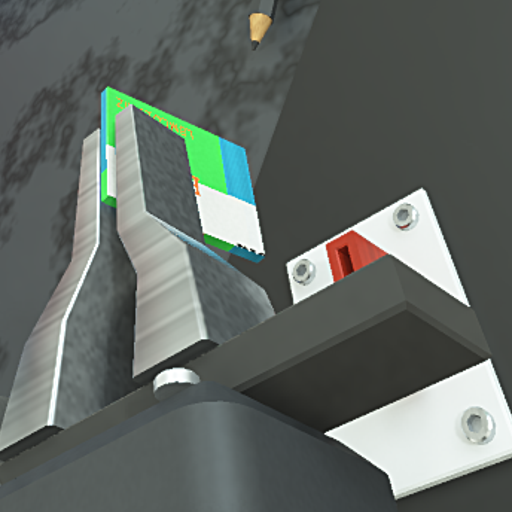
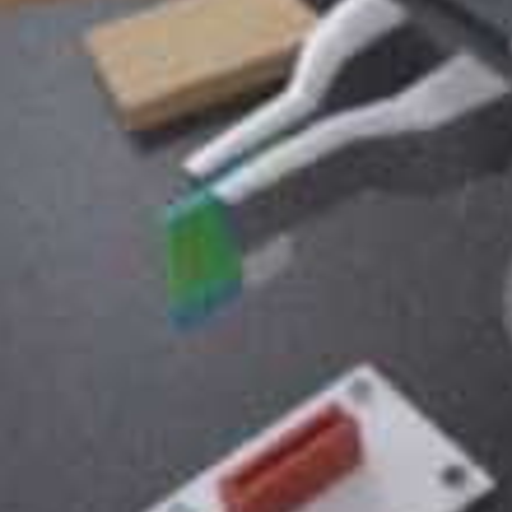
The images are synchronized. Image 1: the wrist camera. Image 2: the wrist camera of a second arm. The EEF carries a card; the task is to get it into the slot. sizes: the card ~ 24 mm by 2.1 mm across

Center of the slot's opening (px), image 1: (354, 298)
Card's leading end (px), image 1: (251, 202)
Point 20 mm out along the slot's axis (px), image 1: (293, 260)
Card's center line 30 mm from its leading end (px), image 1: (113, 144)
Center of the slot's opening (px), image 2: (287, 450)
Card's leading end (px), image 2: (234, 293)
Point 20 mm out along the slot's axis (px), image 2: (272, 384)
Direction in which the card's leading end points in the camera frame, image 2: [-0.14, 0.47, 0.87]
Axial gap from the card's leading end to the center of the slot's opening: 39.7 mm
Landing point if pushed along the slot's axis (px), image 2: (266, 431)
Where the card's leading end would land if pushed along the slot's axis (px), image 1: (379, 284)
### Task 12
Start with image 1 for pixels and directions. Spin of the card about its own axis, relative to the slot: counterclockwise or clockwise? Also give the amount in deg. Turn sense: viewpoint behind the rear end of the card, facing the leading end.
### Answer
Counterclockwise, 1°
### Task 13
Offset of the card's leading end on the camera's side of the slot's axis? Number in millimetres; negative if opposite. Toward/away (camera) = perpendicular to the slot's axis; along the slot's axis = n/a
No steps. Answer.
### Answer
+3.8
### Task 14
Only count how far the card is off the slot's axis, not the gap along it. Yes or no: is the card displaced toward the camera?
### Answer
Yes
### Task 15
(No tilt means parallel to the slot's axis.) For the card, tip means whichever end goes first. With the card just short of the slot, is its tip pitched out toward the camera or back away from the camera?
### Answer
Out toward the camera
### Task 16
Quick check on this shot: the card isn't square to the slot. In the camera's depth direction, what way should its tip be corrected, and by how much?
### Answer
Away from the camera, 6°
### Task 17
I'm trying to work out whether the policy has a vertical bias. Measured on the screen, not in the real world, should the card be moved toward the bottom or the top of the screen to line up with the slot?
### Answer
Bottom
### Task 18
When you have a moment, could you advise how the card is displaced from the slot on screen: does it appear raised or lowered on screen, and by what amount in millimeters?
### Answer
Raised, 5.0 mm
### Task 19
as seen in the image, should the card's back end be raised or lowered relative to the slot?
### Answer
it should be raised.
